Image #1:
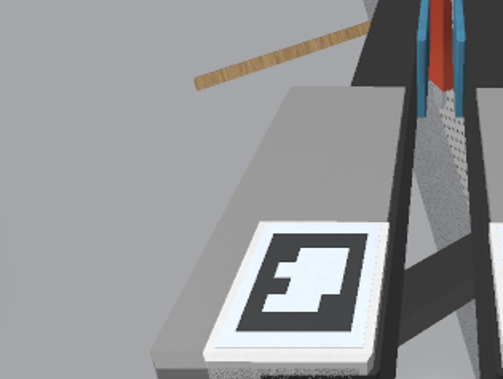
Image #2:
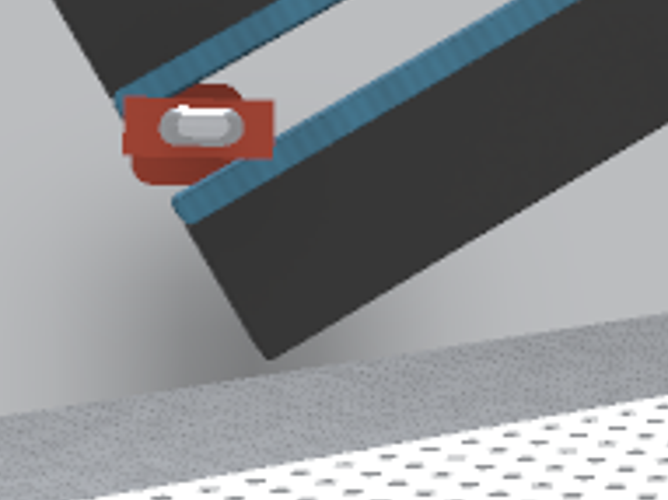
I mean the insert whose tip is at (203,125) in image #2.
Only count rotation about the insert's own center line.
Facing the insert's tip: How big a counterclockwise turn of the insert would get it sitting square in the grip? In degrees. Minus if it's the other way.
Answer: 31.7

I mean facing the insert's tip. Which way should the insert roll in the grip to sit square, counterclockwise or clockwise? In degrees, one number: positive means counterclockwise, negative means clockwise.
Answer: 31.7

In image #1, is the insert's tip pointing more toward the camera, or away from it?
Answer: away
